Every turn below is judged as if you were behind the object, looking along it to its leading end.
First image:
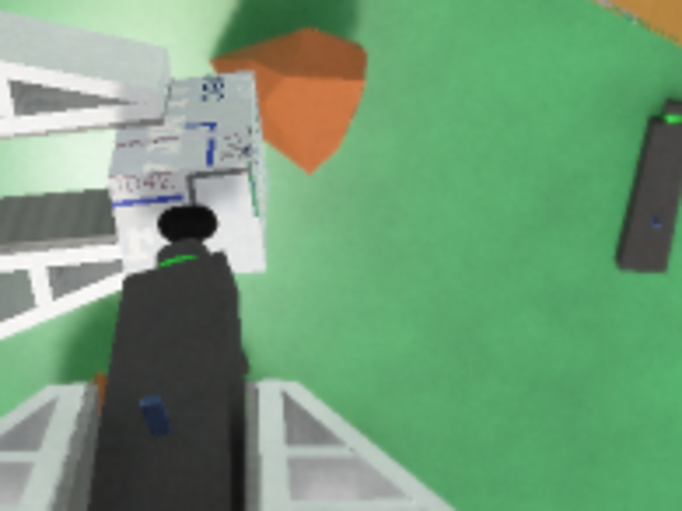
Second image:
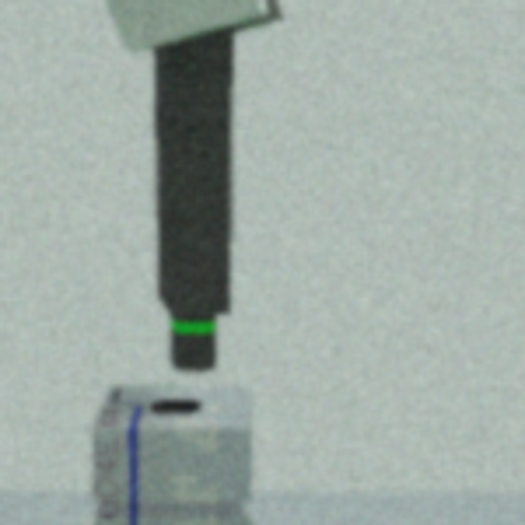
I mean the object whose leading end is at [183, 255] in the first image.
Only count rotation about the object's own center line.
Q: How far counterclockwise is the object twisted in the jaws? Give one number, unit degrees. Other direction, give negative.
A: 16
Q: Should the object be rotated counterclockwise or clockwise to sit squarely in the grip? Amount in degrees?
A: Clockwise, 16 degrees
